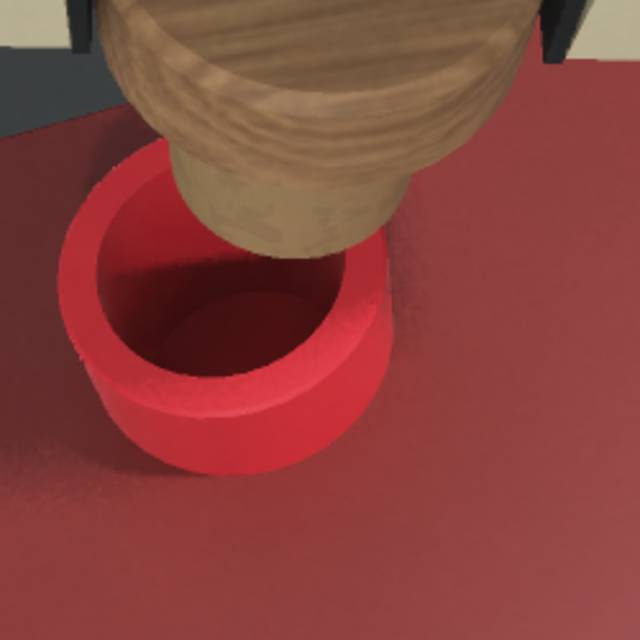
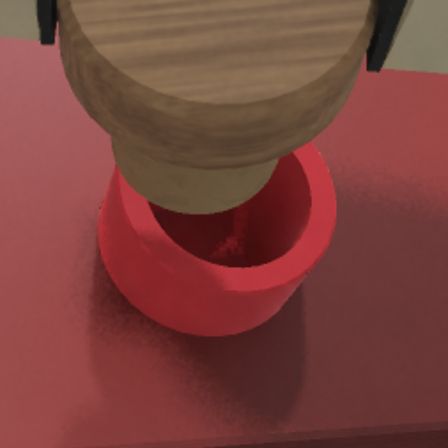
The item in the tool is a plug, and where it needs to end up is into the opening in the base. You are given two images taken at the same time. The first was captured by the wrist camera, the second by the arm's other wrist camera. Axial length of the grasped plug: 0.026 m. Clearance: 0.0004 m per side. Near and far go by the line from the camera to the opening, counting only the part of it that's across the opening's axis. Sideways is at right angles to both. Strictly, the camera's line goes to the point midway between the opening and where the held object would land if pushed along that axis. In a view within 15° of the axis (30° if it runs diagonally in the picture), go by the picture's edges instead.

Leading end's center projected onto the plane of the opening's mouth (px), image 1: (304, 233)
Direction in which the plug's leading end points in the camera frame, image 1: [-0.02, 0.32, 0.95]
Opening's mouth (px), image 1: (219, 262)
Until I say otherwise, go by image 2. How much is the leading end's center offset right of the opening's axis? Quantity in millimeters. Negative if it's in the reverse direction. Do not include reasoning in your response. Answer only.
-6.2
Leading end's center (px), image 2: (195, 139)
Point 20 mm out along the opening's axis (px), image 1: (181, 125)
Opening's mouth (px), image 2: (229, 189)
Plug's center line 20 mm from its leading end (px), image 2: (212, 18)
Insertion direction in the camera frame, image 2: [-0.20, 0.31, 0.93]
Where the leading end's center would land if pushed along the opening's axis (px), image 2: (170, 194)
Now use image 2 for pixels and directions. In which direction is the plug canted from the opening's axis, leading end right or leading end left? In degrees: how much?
Right, 9 degrees
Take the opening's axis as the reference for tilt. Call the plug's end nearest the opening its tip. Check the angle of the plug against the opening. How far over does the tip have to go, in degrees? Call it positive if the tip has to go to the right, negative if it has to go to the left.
-9°
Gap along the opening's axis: 12.0 mm
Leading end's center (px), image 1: (291, 152)
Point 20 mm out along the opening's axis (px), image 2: (282, 93)
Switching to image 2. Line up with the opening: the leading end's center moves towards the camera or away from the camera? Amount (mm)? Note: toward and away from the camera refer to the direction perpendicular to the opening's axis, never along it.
Away, 4.7 mm
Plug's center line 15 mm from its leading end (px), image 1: (309, 24)
